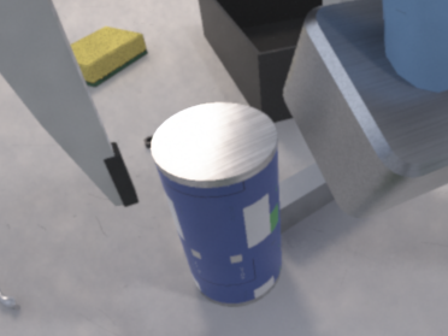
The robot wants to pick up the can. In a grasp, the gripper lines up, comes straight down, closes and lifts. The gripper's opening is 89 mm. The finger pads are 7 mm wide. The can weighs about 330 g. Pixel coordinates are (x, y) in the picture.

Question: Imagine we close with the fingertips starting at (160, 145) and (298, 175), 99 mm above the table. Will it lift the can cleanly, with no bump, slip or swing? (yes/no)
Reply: yes
